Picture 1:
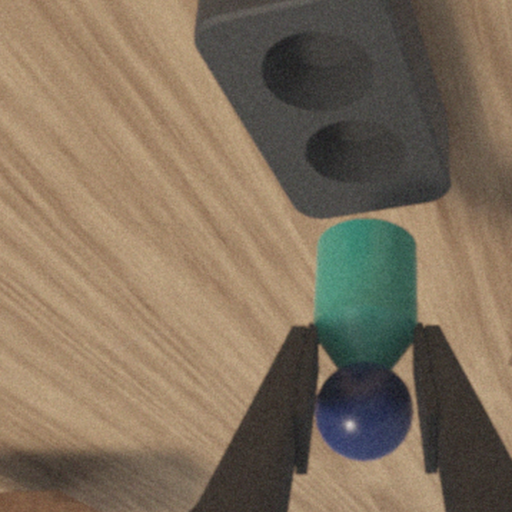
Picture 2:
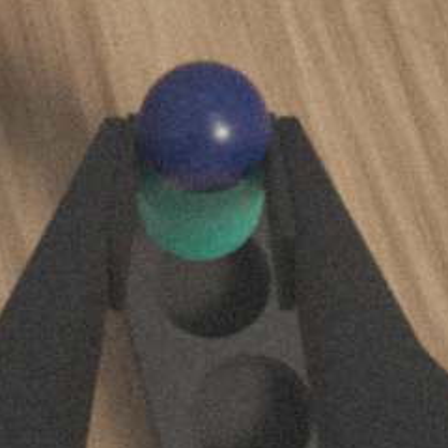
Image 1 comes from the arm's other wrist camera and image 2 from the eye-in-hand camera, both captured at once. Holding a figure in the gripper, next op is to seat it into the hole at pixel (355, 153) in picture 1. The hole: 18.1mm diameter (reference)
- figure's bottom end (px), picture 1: (367, 245)
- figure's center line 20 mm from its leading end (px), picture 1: (365, 343)
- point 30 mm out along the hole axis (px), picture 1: (354, 299)
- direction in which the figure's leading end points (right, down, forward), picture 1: [0.01, -0.86, 0.51]
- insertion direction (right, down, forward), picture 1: [0.00, -0.88, 0.48]
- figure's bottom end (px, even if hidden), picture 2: (199, 199)
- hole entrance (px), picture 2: (212, 279)
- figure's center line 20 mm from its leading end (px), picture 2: (201, 158)
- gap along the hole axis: 14.3 mm
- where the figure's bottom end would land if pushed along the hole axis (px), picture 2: (198, 227)
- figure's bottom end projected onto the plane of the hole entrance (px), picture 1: (367, 181)
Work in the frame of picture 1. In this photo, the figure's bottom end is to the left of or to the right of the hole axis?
right
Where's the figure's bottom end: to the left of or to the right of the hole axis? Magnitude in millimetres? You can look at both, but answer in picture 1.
2.2 mm right
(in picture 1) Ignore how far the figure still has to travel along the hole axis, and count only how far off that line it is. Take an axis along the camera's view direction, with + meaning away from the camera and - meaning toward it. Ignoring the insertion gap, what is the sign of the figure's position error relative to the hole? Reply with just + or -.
+
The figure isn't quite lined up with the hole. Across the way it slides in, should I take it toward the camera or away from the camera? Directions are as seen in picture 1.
toward
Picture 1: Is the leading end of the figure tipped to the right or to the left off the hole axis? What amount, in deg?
0.7 deg right
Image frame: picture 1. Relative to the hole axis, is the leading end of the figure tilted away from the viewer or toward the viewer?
away
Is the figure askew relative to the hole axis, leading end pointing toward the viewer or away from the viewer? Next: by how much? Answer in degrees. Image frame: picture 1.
2.1 deg away
